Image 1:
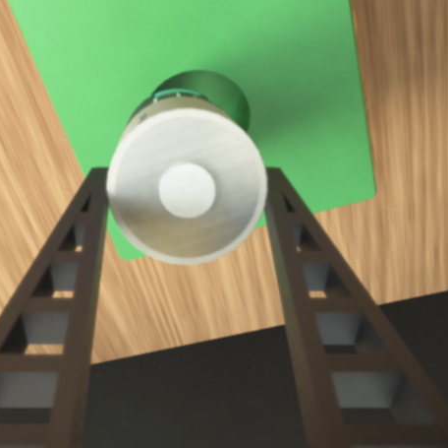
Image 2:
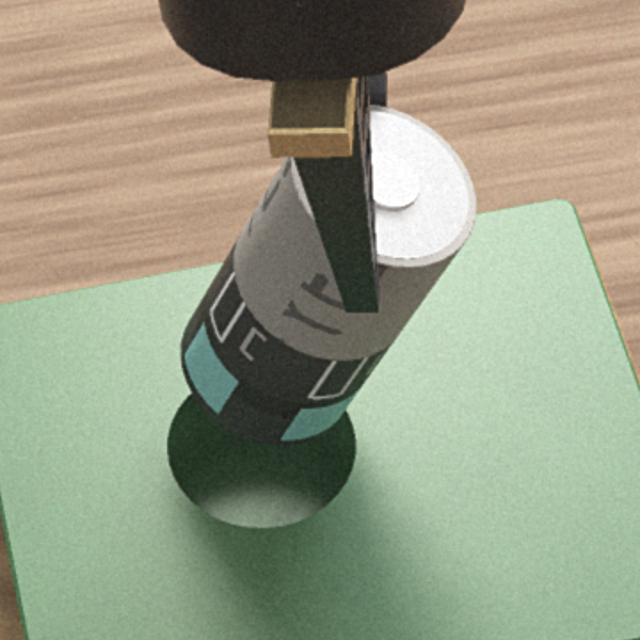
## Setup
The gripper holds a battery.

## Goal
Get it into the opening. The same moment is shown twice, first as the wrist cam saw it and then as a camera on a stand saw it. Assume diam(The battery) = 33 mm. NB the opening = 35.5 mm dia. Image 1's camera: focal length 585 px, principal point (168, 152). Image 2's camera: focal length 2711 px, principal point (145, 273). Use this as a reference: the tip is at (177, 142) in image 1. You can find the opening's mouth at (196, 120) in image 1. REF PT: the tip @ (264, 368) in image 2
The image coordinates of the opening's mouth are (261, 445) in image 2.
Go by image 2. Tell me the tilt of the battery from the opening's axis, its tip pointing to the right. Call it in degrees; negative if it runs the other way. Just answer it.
-20
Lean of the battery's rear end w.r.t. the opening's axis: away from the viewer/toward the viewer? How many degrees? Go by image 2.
1° toward
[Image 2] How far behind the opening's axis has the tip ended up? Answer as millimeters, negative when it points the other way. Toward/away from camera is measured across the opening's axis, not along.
7
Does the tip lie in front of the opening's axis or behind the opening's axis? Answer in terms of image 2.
Behind
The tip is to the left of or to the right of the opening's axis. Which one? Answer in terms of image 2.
Right
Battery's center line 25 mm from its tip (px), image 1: (180, 157)
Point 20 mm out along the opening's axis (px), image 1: (201, 150)
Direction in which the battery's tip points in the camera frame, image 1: [-0.02, -0.17, 0.98]
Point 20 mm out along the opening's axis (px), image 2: (260, 387)
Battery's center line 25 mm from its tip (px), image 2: (311, 297)
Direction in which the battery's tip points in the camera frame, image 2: [-0.30, 0.53, 0.79]
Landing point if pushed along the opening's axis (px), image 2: (265, 413)
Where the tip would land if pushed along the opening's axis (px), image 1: (175, 119)
